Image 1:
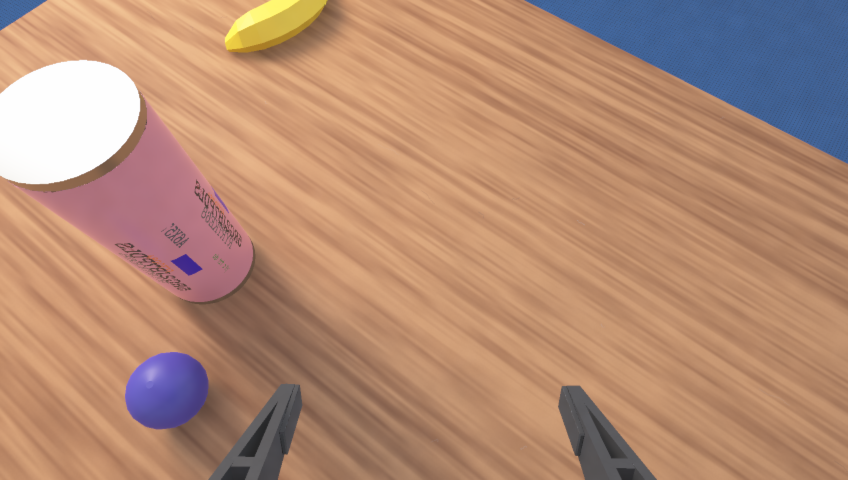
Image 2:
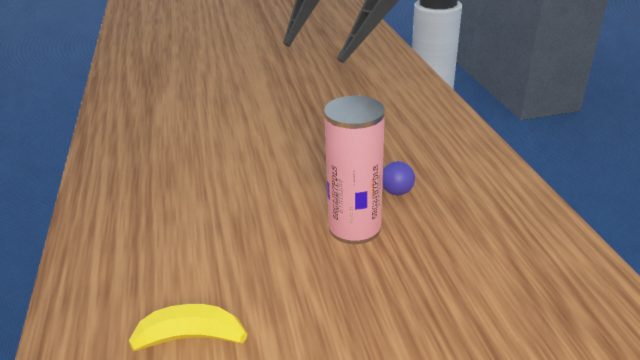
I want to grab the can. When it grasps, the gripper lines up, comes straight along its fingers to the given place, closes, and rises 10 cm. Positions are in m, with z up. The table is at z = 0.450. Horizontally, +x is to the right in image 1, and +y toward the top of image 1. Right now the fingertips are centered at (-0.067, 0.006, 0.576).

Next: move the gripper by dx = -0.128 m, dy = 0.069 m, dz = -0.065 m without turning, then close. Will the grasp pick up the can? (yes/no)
no
